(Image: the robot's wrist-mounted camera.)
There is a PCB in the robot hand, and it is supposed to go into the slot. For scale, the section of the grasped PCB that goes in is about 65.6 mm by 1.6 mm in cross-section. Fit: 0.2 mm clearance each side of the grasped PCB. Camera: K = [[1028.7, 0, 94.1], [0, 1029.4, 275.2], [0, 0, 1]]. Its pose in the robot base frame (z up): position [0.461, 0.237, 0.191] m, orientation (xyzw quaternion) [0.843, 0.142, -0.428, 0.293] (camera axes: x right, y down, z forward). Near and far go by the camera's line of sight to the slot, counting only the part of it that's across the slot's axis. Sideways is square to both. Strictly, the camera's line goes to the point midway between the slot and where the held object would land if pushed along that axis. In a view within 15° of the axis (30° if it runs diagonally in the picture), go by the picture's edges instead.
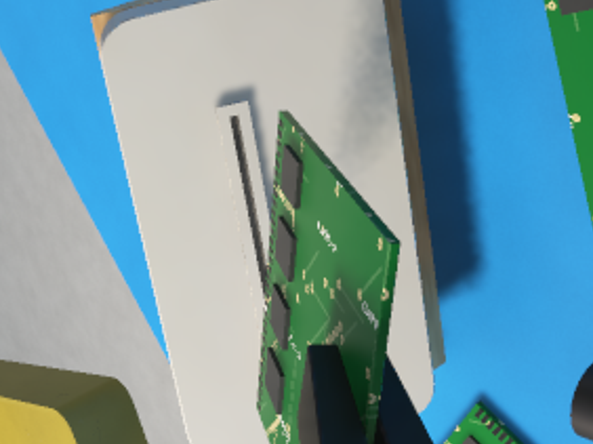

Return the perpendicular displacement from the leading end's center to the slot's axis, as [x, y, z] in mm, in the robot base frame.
[2.4, -5.1, -0.5]

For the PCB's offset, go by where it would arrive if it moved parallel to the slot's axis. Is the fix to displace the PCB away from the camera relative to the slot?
Yes

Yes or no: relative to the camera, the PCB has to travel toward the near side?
No

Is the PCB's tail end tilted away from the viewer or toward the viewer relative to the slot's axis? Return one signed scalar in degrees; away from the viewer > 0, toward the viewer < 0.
4

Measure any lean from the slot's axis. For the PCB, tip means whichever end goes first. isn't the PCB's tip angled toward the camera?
yes

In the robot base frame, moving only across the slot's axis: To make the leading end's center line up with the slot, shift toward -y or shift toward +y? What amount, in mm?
-y, 5 mm

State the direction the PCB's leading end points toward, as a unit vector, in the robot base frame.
[-0.81, -0.25, -0.54]

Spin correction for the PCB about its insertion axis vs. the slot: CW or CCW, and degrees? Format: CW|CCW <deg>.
CCW 13

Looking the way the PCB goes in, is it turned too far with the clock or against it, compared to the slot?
With it
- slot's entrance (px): x=260, y=257
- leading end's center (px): x=270, y=267
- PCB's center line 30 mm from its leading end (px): x=305, y=334
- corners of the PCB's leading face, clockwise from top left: x=278, y=115, x=286, y=115, x=264, y=402, x=256, y=402
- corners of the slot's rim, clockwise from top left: x=230, y=121, x=239, y=119, x=288, y=381, x=280, y=382
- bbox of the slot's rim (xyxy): [230, 119, 288, 382]
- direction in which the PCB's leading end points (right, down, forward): [-0.05, -0.40, 0.91]
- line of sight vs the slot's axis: 22 degrees
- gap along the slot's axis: 22 mm
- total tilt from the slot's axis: 4 degrees
